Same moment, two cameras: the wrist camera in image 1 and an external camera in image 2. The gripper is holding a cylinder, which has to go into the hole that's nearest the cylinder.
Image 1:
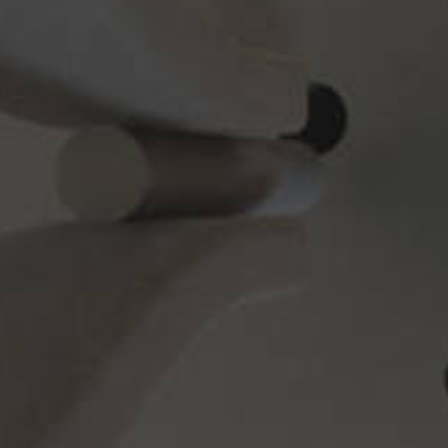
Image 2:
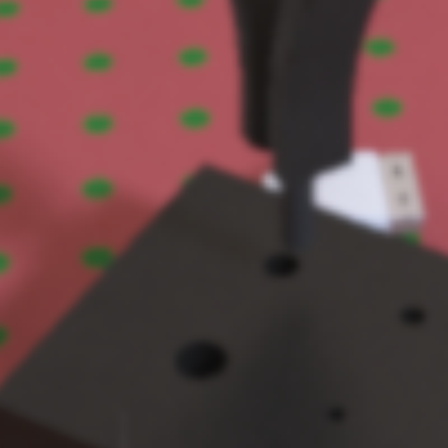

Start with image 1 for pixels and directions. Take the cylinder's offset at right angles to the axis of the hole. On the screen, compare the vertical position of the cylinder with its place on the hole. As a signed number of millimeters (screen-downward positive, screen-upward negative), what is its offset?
+5.8 mm

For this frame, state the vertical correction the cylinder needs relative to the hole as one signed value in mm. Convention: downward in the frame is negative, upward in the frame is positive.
+5.8 mm

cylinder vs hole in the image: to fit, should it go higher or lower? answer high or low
high

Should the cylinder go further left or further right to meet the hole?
left

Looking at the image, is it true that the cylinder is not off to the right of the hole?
No
